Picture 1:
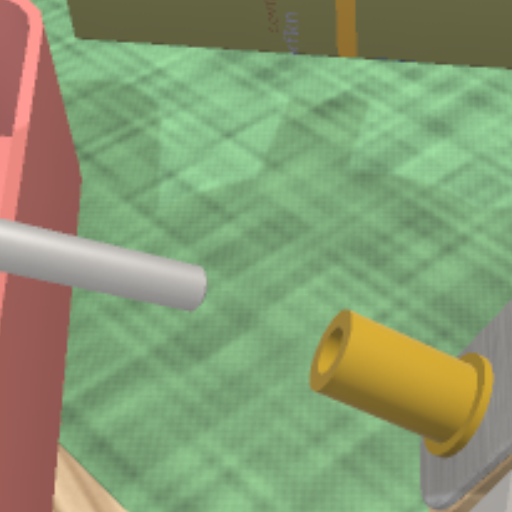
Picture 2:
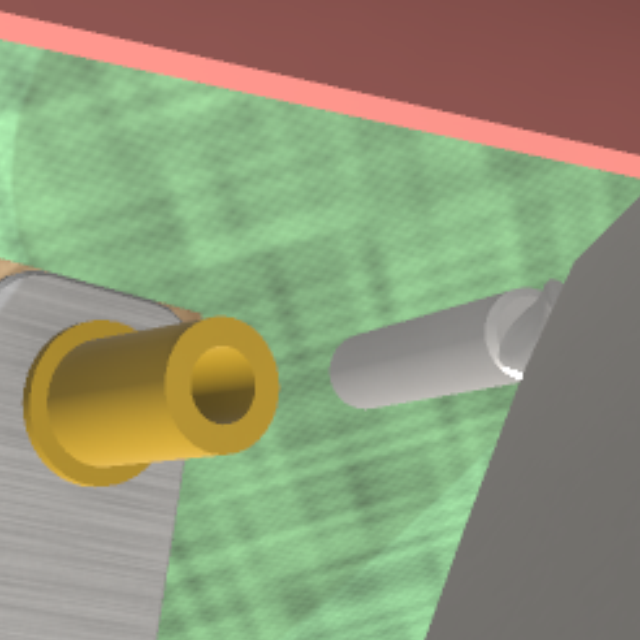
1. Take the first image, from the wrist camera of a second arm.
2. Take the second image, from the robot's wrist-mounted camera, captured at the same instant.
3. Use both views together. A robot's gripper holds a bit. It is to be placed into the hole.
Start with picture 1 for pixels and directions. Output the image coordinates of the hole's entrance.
(330, 350)
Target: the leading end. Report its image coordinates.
(198, 289)
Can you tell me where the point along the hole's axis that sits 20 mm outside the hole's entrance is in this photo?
(210, 298)
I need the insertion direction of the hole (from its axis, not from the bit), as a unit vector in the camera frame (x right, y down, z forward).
[0.87, 0.35, 0.35]
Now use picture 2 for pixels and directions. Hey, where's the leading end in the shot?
(362, 371)
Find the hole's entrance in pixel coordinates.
(223, 385)
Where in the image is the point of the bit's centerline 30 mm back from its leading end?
(487, 342)
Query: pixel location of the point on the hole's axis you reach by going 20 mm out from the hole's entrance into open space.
(348, 367)
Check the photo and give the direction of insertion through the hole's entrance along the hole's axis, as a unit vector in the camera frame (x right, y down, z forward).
[-0.67, 0.21, 0.71]
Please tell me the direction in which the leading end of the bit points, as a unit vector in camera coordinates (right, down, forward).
[-0.38, 0.23, 0.89]
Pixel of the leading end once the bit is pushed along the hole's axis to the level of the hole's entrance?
(222, 391)
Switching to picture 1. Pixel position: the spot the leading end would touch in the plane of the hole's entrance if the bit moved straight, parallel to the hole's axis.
(332, 347)
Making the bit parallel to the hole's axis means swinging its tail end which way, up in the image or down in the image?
Up
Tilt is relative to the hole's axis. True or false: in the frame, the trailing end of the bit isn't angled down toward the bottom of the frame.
False
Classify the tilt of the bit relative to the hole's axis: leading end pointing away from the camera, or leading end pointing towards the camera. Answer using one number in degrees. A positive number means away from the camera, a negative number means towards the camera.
+17
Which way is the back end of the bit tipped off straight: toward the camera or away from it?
The back end is tipped toward the camera.
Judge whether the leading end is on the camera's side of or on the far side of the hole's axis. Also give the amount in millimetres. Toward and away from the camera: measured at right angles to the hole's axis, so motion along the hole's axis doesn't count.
Camera's side, 0.4 mm
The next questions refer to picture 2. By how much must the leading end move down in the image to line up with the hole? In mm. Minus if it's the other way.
-0.6
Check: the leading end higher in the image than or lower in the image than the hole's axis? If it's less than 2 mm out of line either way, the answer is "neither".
neither
